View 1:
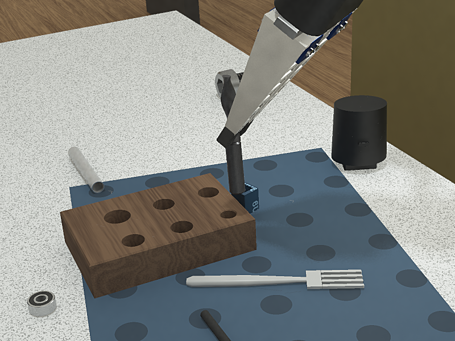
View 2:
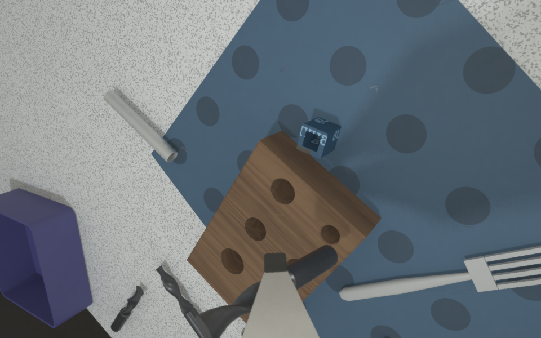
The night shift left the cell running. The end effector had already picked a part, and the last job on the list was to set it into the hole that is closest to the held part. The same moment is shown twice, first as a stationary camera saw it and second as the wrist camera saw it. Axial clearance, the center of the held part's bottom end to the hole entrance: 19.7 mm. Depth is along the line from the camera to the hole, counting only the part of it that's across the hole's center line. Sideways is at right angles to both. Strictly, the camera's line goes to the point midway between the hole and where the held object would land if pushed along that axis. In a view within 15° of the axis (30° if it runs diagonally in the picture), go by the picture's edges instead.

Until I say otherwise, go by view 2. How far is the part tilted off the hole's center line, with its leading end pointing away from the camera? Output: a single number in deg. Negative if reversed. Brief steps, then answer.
Leading end at (329, 255)
50 mm back along its center line: (265, 293)
If it were straight, that would be at (278, 312)
The difference has a component of 2.9 px nearer to the camera
At about 1.66 px/mm, that's 2.9 / 1.66 = 1.7 mm
Its back end leans asin(1.7 / 50) = 2° that way, so its leading end points further from the camera
Final answer: 2
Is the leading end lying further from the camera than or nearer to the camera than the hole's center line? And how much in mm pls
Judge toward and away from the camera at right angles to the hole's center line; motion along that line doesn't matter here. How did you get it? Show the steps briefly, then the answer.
View 2: leading end at (329, 255), hole at (329, 235)
View 1: leading end at (237, 192), hole at (228, 213)
Let g be the gap along the axis, d the offset away from view 2's camera, and s the offset to the right in view 2
s ≈ 6.9 mm
In view 2 it looks 7.3 mm out along the axis: 0.59 g + 0.8 d - 0.02 s = 7.3
In view 1 it looks 14.7 mm out along the axis: 0.86 g - 0.2 d - 0.47 s = 14.7
Solving: g = 19.7 mm, d = -5.2 mm
Final answer: nearer, 5.2 mm
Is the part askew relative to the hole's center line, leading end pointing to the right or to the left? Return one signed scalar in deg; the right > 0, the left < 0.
10
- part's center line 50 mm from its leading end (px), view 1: (231, 124)
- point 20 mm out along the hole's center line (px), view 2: (313, 251)
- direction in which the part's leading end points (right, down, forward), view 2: [0.63, -0.15, 0.76]
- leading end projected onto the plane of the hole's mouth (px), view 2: (344, 238)
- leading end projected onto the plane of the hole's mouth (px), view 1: (238, 216)
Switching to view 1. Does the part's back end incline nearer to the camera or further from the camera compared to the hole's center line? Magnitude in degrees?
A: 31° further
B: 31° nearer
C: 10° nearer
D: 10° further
D
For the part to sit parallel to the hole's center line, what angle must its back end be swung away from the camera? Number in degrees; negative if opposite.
-10
